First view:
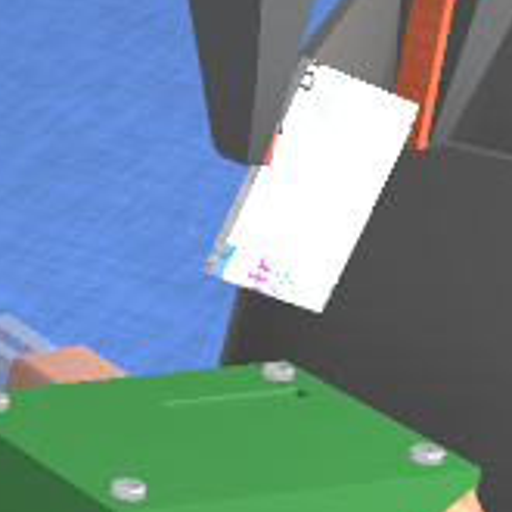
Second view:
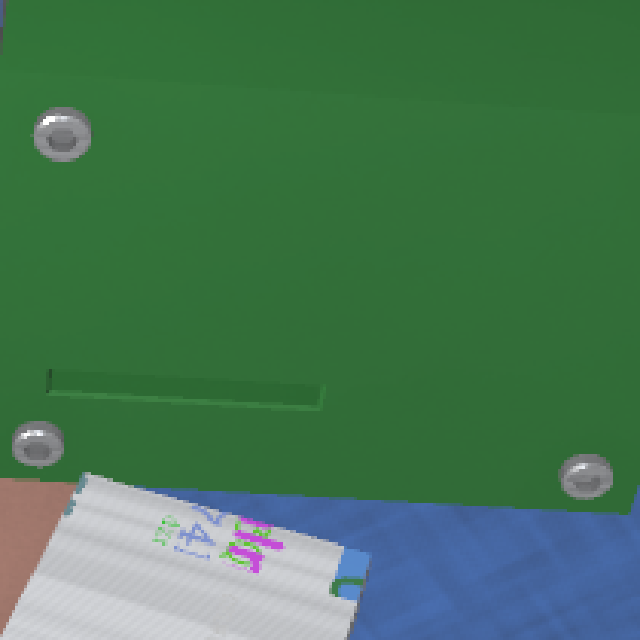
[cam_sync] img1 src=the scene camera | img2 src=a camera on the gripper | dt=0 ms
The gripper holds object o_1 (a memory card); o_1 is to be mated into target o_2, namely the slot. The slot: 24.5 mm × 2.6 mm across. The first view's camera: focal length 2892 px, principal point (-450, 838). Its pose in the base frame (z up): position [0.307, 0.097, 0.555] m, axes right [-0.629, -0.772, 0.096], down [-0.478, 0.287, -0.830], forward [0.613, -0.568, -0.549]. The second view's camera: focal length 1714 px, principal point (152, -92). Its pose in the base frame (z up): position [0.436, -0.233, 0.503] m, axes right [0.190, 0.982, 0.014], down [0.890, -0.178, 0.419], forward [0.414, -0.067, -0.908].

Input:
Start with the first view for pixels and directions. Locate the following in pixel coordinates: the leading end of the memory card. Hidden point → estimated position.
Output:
(262, 292)
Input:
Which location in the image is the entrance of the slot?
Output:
(235, 398)
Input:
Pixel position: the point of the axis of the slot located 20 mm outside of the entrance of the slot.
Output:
(259, 269)
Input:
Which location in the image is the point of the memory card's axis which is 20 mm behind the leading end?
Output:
(324, 162)
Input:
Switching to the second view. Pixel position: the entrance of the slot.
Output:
(185, 390)
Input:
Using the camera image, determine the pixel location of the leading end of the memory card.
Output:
(224, 519)
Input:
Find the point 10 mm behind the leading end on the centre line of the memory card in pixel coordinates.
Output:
(185, 617)
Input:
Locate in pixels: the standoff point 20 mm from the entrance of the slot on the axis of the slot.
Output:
(191, 575)
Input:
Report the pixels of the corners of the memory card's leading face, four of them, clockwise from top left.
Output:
(84, 470), (371, 552), (369, 570), (84, 489)
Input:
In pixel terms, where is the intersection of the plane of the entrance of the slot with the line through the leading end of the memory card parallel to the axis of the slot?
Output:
(215, 356)
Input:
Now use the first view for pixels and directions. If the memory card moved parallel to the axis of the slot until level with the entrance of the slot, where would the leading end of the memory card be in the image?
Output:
(240, 410)
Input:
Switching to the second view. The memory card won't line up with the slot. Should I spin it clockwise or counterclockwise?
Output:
Spin it 4° clockwise.
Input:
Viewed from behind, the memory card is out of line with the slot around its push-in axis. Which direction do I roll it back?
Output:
Clockwise
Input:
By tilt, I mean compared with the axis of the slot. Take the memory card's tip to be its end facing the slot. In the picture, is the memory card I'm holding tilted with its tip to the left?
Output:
No
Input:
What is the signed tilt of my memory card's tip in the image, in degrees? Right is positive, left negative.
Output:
19°
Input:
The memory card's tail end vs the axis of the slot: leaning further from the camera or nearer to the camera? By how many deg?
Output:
Nearer, 3 deg
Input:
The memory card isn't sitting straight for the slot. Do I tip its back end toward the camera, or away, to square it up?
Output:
Away
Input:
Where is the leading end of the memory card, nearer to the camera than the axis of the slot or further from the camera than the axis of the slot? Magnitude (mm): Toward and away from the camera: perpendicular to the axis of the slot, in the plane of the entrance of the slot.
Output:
Nearer, 4.1 mm
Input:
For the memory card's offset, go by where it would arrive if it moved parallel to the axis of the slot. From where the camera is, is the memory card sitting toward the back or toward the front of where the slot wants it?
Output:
front
